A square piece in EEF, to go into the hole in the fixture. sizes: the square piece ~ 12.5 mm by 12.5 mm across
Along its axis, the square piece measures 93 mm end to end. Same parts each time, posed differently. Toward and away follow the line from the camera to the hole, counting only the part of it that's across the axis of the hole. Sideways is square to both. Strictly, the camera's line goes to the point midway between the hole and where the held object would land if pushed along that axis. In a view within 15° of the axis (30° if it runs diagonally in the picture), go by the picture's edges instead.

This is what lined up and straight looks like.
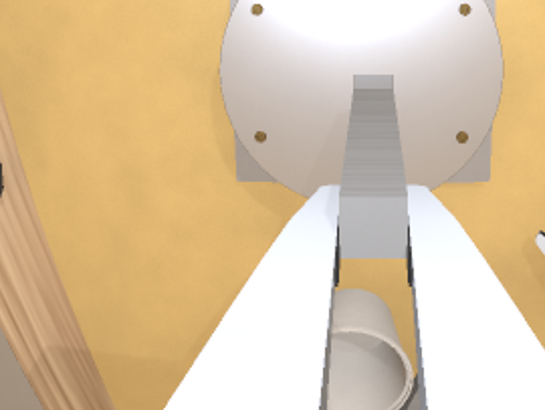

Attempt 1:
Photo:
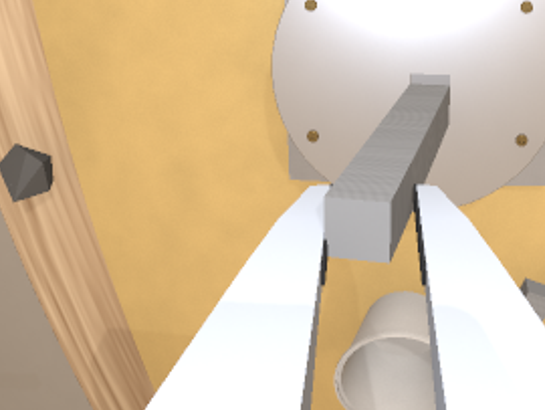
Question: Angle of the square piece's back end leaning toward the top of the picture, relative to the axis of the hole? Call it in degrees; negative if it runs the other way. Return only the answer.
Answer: -1
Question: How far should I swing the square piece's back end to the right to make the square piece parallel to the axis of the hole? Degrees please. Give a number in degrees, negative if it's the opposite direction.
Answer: 7

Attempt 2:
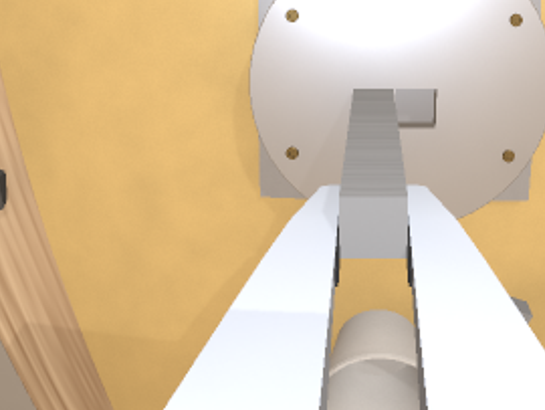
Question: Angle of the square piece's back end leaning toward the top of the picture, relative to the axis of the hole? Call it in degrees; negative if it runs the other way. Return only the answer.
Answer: 0
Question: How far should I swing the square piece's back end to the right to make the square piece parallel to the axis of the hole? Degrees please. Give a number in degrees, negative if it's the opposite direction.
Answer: 0

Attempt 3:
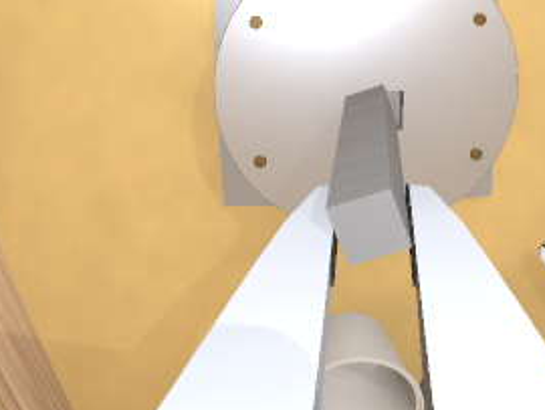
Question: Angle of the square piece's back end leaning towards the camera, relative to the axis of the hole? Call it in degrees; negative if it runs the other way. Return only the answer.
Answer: 3
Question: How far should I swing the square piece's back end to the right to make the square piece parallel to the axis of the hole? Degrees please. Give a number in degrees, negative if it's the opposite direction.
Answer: 6

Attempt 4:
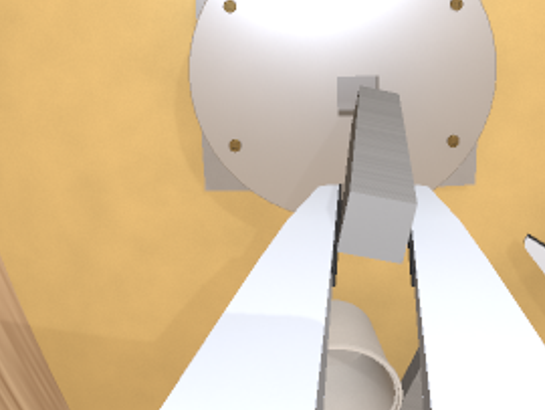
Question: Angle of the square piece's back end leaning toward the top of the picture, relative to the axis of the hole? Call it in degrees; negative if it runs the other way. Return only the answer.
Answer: 1
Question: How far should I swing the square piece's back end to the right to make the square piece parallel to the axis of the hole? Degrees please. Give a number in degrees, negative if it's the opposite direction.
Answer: 5

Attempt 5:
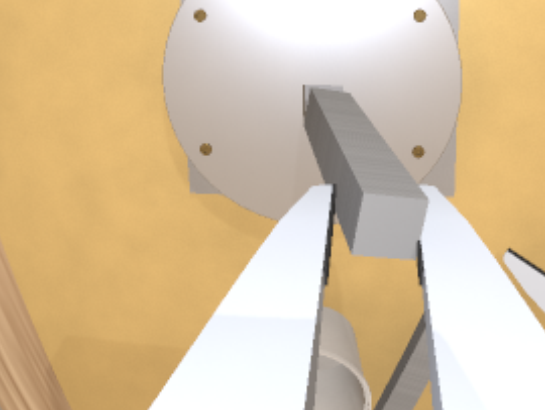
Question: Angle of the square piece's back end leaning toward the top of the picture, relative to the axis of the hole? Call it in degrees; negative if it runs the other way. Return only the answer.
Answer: 0
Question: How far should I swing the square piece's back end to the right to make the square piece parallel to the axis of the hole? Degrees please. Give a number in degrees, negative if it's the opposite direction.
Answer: -11

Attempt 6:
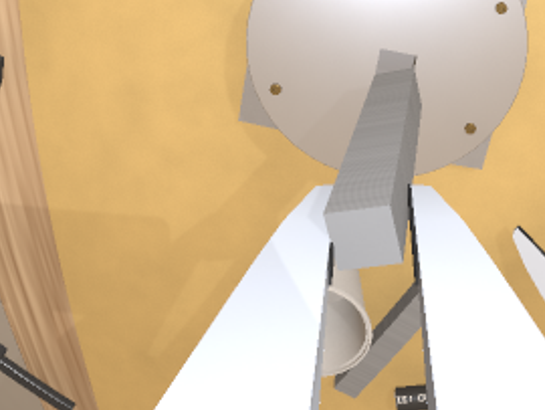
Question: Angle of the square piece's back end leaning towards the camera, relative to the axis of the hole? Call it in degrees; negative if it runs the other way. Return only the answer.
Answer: 1
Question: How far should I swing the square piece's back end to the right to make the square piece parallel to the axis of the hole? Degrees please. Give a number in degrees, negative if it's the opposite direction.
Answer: 5

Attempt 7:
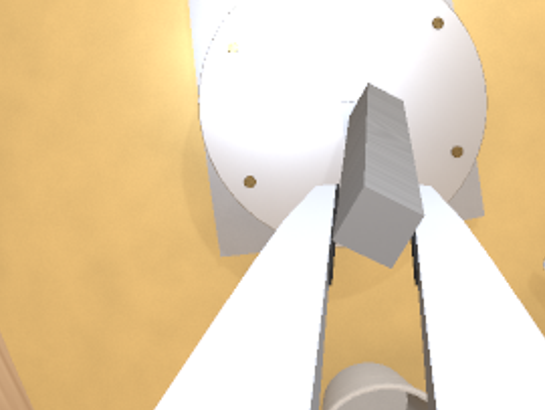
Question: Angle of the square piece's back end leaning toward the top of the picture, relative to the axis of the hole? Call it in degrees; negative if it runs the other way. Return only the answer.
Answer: -16
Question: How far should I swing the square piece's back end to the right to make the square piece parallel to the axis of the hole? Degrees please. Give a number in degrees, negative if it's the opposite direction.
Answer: 8
